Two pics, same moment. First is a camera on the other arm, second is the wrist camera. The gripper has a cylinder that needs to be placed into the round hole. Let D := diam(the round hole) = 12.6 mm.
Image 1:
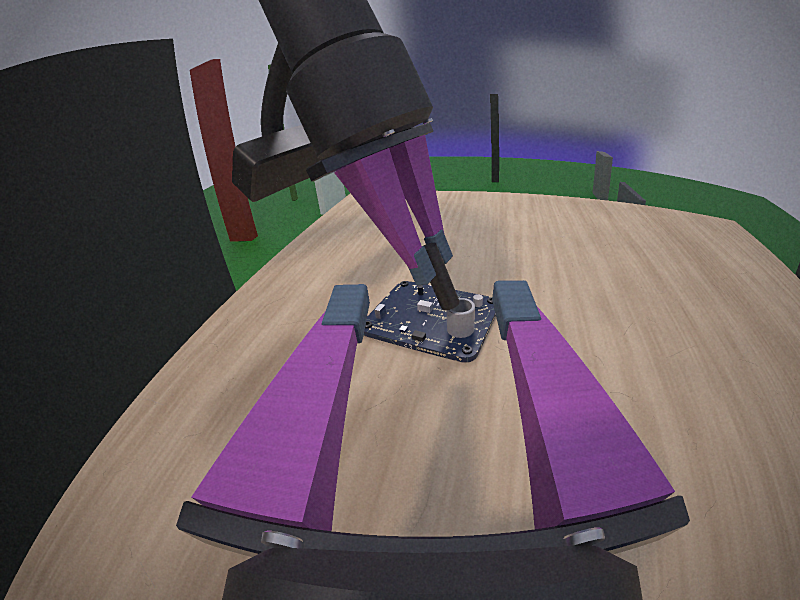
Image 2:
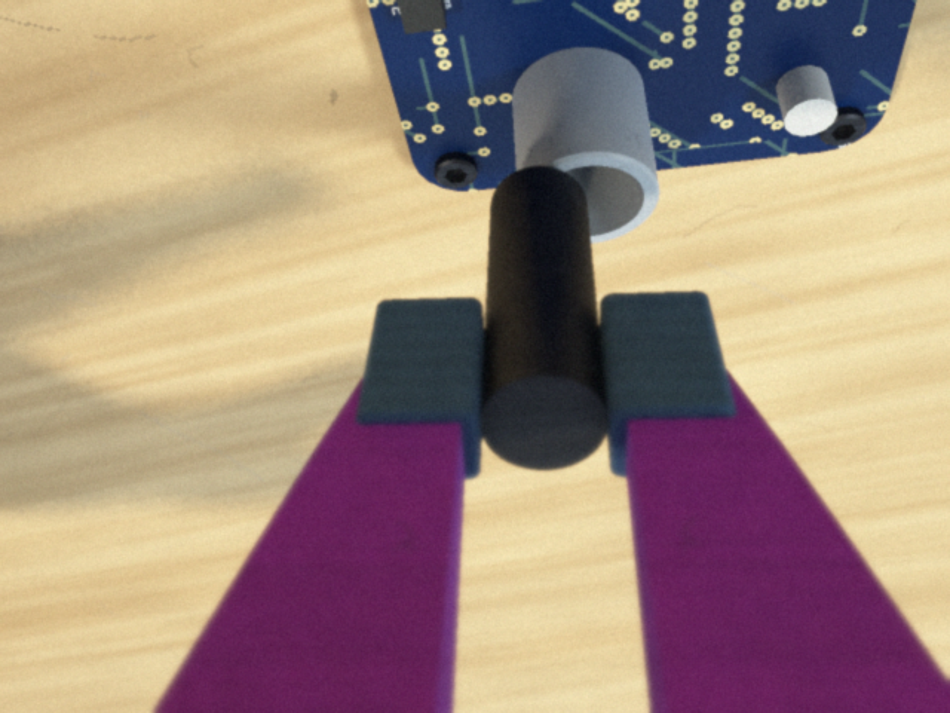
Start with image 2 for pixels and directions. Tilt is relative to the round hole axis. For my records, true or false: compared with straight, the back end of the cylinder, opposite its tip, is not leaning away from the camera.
True
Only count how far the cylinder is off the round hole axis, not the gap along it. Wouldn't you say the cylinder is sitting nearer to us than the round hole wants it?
Yes
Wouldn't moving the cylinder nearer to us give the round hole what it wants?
No
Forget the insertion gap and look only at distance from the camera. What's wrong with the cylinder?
Too close to the camera.
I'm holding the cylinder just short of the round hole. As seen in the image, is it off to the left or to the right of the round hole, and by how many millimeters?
To the left, 5.6 mm
